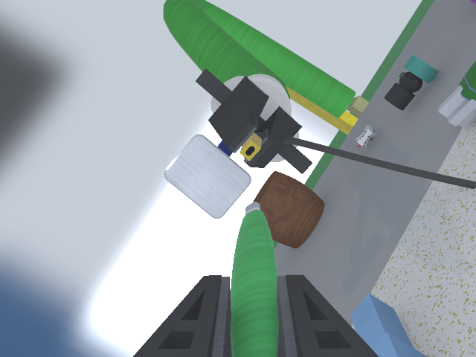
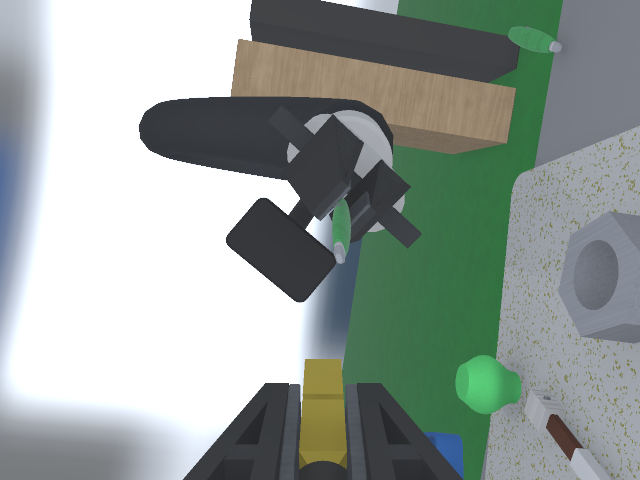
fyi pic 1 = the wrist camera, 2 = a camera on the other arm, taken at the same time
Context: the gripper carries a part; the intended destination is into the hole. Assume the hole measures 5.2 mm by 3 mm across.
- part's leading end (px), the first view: (252, 205)
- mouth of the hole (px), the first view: (250, 150)
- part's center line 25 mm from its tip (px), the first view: (253, 243)
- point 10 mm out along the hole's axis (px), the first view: (249, 155)
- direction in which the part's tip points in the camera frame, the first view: [0.02, -0.31, 0.95]
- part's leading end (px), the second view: (339, 258)
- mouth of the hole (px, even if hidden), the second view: (323, 380)
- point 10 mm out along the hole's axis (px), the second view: (323, 351)
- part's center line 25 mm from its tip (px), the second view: (341, 234)
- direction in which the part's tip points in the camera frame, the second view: [-0.05, 0.28, -0.96]
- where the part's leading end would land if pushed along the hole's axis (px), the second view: (350, 382)
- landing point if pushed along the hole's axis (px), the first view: (258, 156)

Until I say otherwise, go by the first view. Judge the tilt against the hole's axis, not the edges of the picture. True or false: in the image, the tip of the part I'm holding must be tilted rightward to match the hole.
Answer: True

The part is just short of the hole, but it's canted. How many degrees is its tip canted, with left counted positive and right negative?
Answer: +3°

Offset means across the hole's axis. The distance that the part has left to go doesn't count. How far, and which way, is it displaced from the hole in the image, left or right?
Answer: 4 mm right

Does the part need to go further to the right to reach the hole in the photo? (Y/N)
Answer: N

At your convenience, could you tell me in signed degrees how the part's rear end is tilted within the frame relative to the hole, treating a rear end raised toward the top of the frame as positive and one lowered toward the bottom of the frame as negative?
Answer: -2°

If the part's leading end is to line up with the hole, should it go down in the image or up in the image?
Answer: up

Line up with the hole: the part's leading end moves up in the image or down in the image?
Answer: up

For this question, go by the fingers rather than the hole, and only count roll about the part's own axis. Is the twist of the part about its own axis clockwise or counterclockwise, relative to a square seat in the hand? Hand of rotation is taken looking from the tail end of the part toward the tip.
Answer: counterclockwise

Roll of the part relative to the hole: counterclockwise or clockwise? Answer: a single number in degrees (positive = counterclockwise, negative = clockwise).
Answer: -19

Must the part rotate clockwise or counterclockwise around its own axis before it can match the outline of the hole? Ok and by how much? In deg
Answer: 19° counterclockwise

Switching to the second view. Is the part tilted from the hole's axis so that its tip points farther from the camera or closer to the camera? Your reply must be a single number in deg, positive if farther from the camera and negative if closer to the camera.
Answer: -1
